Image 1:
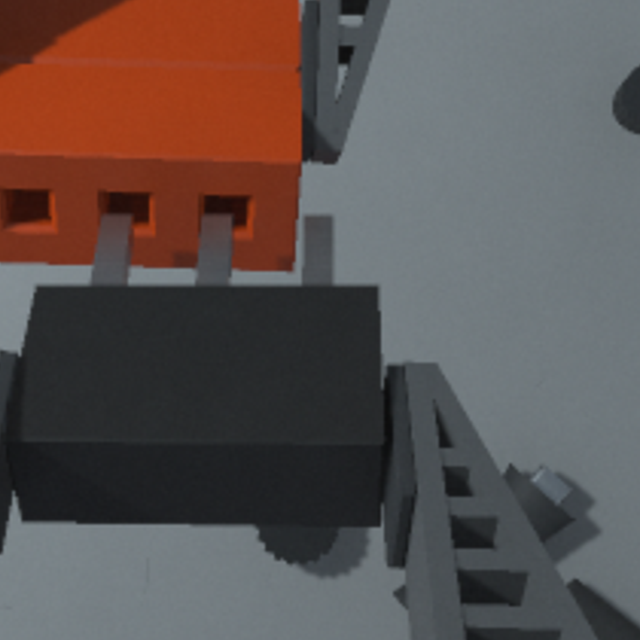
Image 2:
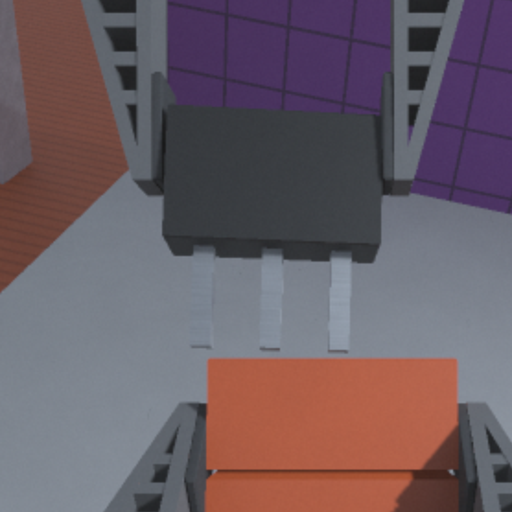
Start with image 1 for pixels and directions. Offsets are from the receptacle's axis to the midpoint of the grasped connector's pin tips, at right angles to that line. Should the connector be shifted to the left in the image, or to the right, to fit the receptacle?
It should be shifted to the left.
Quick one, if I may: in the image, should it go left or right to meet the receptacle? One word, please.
left
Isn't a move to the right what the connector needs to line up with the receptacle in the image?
No
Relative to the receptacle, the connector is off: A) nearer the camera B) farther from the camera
A
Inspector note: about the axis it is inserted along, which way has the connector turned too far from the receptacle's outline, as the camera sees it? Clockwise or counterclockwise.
counterclockwise
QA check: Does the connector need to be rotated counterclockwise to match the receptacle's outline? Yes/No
No
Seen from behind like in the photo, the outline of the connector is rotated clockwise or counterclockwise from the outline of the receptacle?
counterclockwise
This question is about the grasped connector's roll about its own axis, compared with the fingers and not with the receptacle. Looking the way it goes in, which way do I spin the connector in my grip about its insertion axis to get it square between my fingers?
Clockwise
